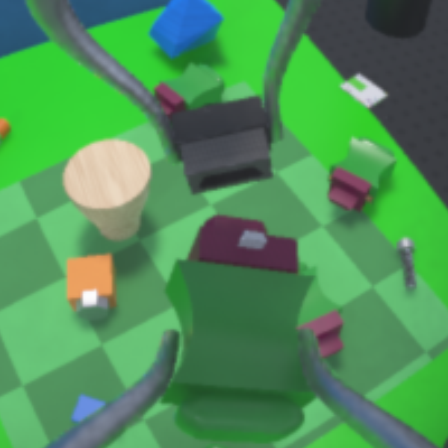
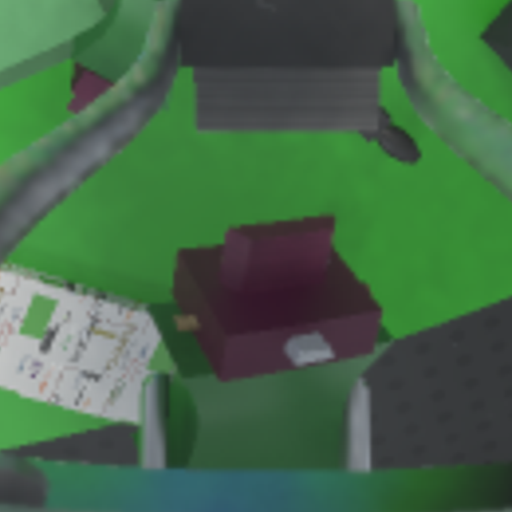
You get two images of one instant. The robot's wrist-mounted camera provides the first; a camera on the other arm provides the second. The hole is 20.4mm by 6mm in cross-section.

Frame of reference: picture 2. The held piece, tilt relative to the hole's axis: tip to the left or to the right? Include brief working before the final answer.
Tip at (287, 227)
50 mm back along its center line: (247, 448)
If it were straight, that would be at (287, 437)
The difference has a component of 39.4 px to the left
At about 5.66 px/mm, that's 39.4 / 5.66 = 7.0 mm
Its rear end leans asin(7.0 / 50) = 8° that way, so its tip points to the right
Answer: Right
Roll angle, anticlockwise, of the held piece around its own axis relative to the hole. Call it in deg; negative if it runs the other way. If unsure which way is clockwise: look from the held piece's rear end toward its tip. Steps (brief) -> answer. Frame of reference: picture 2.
Across its tip, its midline runs from (235, 234) to (337, 220)
Matched to the hole, that would run from (231, 221) to (342, 233)
So it's rolled about 24° clockwise
Answer: -24
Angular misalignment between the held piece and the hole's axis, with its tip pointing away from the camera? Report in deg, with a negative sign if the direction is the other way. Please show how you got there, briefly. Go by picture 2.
Tip at (287, 227)
50 mm back along its center line: (247, 448)
If it were straight, that would be at (287, 437)
The difference has a component of 13.6 px nearer to the camera
At about 4.05 px/mm, that's 13.6 / 4.05 = 3.4 mm
Its rear end leans asin(3.4 / 50) = 4° that way, so its tip points further from the camera
Answer: +4
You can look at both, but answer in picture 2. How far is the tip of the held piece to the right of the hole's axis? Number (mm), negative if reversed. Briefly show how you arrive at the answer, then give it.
Tip at (287, 227), hole at (287, 112)
Gap along the axis ≈ 18.4 mm
Pushed straight in, it lands at (287, 128)
Its miss has a component of 0.2 px to the right
Scale that way ≈ 6.85 px/mm
Offset = 0.2 / 6.85 = 0.0 mm
Answer: 0.0
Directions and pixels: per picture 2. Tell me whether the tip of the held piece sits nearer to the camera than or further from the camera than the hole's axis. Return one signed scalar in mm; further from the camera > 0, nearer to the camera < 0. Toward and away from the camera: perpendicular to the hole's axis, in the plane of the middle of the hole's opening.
-4.4
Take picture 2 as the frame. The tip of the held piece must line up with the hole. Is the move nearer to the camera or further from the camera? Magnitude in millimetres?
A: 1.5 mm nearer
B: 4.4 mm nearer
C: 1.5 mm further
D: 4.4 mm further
D
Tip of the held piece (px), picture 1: (237, 221)
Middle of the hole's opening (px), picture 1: (230, 176)
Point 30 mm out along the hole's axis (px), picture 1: (246, 264)
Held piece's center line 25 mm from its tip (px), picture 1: (238, 301)
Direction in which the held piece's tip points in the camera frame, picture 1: [0.00, -0.83, 0.55]
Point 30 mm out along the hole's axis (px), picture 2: (287, 265)
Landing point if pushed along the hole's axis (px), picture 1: (228, 168)
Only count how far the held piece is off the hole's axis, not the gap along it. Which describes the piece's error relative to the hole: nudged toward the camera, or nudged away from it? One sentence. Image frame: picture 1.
It's nudged toward the camera.
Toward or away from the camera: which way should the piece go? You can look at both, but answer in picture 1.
Away from the camera
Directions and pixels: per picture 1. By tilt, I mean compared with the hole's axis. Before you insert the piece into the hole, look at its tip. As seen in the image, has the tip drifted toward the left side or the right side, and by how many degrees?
The right side, 8 degrees
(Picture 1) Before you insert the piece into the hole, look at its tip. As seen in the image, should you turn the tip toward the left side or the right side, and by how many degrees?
The left side, 8 degrees
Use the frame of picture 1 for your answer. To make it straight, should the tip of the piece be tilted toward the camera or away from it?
The tip should be tilted 4° toward the camera.
